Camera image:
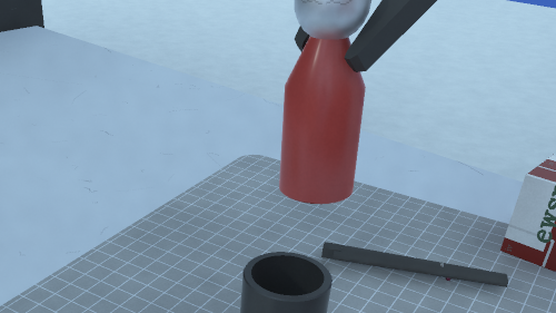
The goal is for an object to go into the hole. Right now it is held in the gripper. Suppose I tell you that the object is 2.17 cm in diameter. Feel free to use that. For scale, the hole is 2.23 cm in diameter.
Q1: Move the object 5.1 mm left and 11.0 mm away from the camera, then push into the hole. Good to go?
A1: Not yet. That move goes the wrong way. Swing the object's tail end 3° right and 3° towards the camera, pivoting on its leading end. Move the object 5.1 mm left and 11.0 mm towards the camera. Then guide it straight in.
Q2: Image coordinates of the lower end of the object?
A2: (315, 189)
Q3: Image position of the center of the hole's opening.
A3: (287, 274)
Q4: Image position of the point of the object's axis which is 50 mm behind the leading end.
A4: (331, 8)
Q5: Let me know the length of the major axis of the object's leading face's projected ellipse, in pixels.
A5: 70 px
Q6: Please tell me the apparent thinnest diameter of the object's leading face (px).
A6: 27 px
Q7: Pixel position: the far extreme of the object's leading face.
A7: (316, 176)
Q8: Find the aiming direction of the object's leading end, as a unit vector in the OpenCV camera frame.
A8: [0.01, 0.85, 0.52]
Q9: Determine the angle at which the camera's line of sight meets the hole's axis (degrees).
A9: 57°
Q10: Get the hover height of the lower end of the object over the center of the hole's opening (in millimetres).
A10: 23.9 mm
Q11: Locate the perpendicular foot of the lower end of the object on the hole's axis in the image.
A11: (296, 204)
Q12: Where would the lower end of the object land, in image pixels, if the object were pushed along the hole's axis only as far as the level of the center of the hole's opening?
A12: (306, 257)
